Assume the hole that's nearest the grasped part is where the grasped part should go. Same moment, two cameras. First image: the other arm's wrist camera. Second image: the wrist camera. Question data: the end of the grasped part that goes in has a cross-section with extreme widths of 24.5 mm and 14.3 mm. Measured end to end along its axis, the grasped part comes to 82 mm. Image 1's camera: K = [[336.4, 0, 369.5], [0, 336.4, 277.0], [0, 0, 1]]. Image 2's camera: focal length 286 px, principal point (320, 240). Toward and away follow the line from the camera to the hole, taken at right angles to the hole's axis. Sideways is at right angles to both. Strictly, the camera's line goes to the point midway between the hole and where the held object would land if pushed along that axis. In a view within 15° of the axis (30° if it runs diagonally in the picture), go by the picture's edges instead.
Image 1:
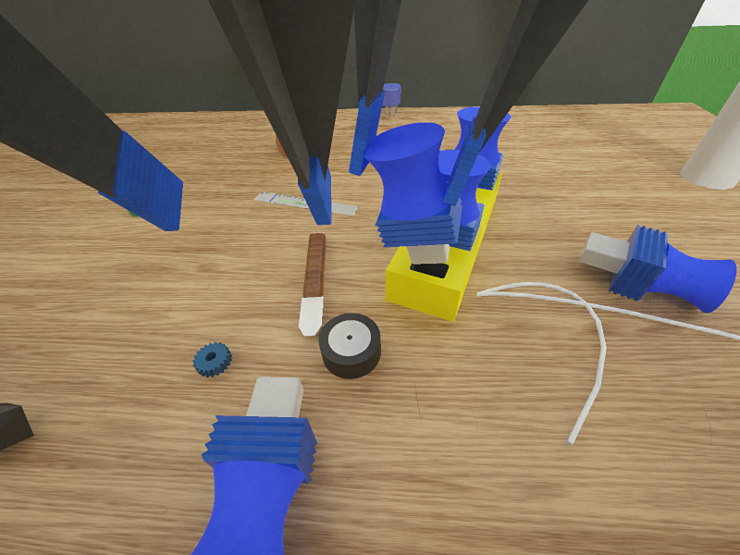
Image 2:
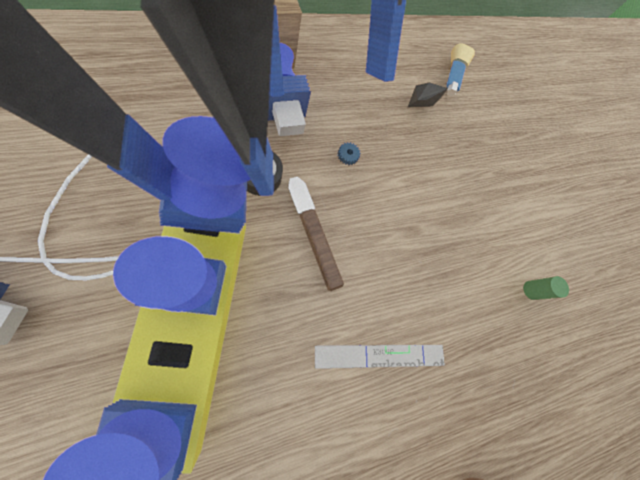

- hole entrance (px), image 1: (429, 267)
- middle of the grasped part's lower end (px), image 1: (430, 256)
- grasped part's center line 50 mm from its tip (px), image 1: (414, 194)
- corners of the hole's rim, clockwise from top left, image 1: (415, 256), (450, 265), (444, 279), (408, 269)
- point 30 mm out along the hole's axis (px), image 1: (433, 232)
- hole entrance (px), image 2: (202, 225)
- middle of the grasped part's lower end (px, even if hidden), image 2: (200, 220)
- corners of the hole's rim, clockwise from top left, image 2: (187, 212), (222, 218), (218, 237), (182, 232)
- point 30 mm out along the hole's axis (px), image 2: (194, 209)
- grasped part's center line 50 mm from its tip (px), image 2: (208, 184)
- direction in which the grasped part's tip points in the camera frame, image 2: [-0.43, 0.34, 0.84]
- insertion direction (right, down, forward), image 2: [-0.20, 0.28, 0.94]
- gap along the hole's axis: 10.2 mm
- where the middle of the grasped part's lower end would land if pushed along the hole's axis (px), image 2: (203, 225)
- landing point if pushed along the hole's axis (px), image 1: (429, 267)
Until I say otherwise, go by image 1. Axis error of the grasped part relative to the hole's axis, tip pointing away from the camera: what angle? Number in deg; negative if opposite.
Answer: 4
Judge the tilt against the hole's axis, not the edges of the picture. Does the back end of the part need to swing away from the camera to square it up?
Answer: Yes
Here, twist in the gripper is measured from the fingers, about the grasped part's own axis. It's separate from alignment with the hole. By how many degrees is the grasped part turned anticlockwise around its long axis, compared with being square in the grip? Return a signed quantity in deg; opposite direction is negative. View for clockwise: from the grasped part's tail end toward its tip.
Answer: 2
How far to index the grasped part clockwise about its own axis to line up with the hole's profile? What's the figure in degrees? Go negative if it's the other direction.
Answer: 9
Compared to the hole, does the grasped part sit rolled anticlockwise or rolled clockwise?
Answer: anticlockwise
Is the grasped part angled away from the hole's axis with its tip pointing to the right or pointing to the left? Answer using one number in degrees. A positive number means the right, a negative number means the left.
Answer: 15
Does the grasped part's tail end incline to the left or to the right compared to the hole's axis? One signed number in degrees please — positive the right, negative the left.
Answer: -15
